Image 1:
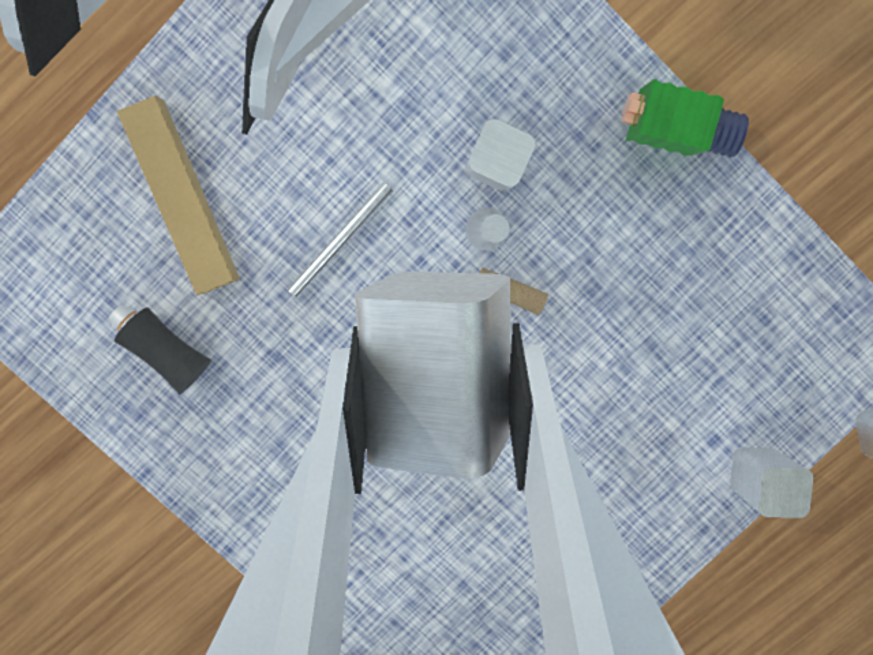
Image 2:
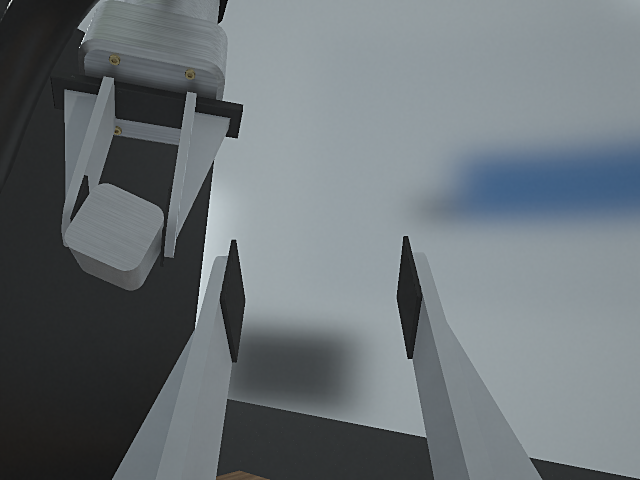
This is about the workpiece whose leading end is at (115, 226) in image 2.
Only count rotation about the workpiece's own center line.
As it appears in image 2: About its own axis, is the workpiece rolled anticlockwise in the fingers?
no
